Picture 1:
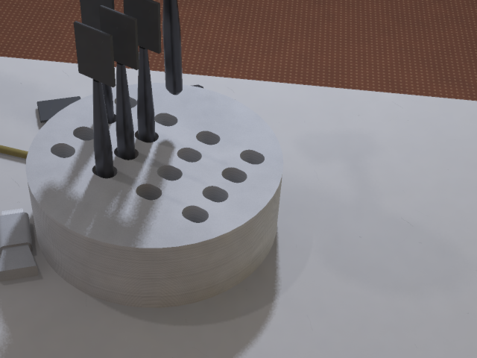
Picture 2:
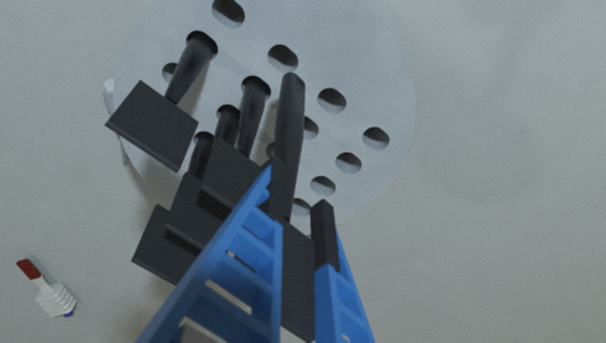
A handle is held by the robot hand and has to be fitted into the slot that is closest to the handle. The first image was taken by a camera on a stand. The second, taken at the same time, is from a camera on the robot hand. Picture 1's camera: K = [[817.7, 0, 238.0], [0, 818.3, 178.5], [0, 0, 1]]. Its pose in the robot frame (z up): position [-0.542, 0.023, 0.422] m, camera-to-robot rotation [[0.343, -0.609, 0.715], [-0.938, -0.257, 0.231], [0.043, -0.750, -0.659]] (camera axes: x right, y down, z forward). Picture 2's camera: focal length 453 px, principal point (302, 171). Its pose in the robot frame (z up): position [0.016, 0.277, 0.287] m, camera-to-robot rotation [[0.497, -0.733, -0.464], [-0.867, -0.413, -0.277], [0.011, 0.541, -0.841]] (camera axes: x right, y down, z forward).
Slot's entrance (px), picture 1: (166, 119)
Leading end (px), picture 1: (174, 92)
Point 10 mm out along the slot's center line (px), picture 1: (165, 109)
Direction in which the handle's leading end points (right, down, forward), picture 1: [-0.02, 0.72, 0.69]
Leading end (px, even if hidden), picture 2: (293, 80)
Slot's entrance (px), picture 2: (283, 59)
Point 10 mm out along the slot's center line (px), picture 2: (282, 65)
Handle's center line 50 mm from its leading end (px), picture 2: (289, 124)
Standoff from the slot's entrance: 27.7 mm
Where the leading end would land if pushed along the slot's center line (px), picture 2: (294, 63)
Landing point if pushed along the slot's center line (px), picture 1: (174, 120)
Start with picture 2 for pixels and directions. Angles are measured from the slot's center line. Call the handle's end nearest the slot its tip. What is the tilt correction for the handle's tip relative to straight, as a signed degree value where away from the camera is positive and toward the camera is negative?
+2°
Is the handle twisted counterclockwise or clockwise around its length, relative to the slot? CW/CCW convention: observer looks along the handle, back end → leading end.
Clockwise
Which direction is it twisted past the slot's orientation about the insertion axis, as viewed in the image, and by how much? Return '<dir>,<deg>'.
clockwise,4
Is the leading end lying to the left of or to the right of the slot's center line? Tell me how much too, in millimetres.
Right, 6.8 mm
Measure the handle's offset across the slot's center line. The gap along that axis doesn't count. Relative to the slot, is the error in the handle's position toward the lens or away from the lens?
Away from the lens
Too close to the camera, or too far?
Too far.
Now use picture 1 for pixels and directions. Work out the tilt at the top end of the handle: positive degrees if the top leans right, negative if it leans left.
-2°
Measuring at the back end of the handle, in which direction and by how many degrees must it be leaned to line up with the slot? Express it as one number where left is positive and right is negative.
-2°
